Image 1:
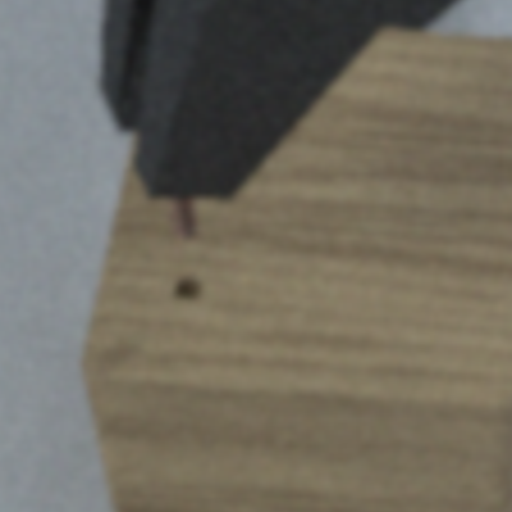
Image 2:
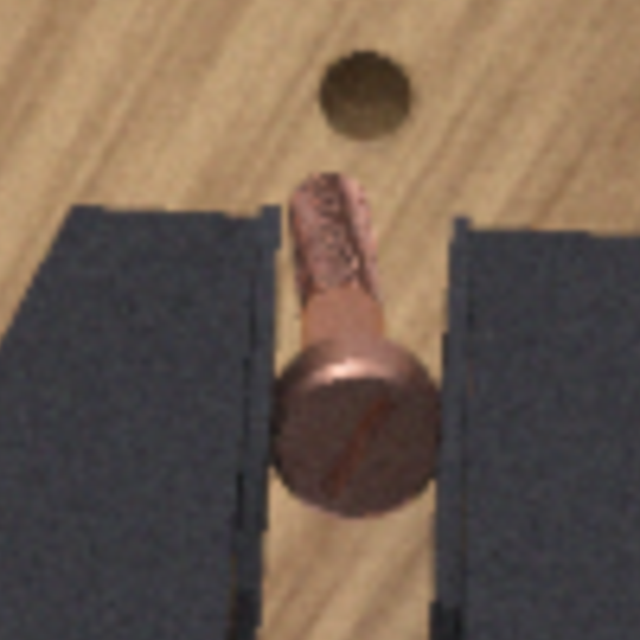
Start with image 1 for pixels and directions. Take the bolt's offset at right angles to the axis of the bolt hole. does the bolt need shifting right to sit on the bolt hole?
no
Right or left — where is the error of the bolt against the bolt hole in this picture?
Right
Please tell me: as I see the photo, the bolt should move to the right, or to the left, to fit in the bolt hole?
To the left
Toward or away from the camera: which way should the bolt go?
Away from the camera
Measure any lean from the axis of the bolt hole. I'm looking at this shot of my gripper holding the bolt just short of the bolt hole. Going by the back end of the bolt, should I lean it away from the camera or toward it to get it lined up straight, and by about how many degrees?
Toward the camera, 5°
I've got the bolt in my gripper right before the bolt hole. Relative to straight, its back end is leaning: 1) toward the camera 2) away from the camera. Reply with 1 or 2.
2
